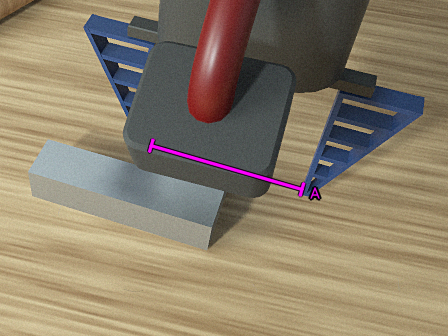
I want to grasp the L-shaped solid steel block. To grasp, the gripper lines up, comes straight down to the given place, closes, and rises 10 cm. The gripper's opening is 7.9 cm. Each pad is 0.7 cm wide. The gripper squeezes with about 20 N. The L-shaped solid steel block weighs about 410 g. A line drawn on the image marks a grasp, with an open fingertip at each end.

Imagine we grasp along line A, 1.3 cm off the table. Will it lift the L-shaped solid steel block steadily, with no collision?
Yes.
